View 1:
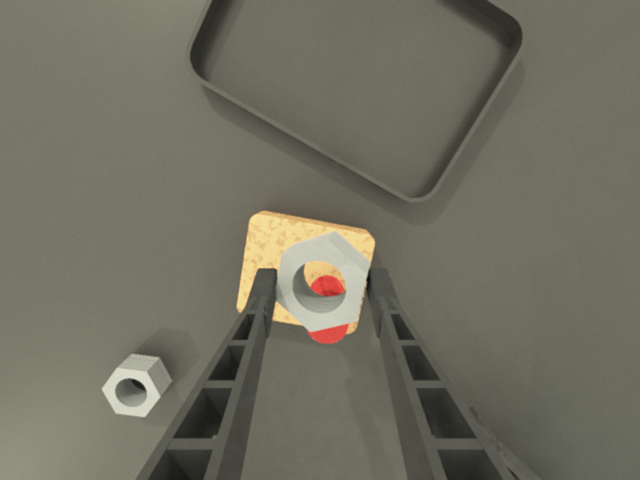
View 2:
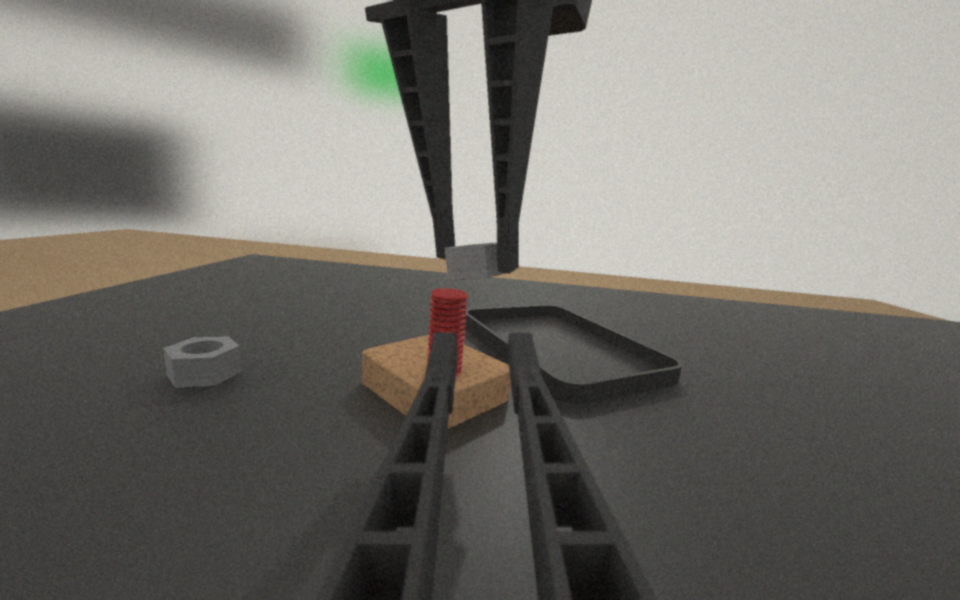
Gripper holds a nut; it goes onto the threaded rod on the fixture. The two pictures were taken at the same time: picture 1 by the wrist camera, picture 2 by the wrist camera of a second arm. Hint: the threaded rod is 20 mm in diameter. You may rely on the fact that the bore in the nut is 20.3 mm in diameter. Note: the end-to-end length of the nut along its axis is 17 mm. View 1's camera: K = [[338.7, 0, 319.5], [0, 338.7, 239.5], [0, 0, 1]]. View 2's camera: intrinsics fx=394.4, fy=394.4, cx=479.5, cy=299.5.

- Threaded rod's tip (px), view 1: (327, 324)
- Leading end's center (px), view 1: (327, 273)
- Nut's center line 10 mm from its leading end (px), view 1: (322, 281)
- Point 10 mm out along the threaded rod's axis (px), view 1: (327, 334)
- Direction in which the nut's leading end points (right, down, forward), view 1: [0.22, -0.21, 0.95]
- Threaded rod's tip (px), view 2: (449, 292)
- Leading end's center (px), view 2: (478, 275)
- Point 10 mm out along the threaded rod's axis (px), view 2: (451, 273)
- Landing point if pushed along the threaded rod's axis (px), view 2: (477, 285)
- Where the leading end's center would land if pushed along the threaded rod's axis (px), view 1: (327, 269)
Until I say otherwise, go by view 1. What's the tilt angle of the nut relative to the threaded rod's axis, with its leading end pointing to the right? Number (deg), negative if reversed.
12
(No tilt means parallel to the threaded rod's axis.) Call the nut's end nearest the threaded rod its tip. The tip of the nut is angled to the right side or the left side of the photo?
It is angled to the right side.
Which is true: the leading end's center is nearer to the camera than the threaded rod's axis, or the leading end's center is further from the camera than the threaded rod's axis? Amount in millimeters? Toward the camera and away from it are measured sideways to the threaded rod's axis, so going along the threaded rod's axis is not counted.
25.4 mm nearer
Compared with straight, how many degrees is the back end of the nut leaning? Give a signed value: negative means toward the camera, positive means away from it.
+2°
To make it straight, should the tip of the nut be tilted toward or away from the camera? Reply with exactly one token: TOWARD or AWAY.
AWAY
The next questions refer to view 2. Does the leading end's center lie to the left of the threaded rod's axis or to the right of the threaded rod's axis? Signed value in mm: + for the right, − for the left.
14.8
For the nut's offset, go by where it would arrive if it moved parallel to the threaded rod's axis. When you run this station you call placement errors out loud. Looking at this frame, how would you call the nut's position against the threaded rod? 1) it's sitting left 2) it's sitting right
2
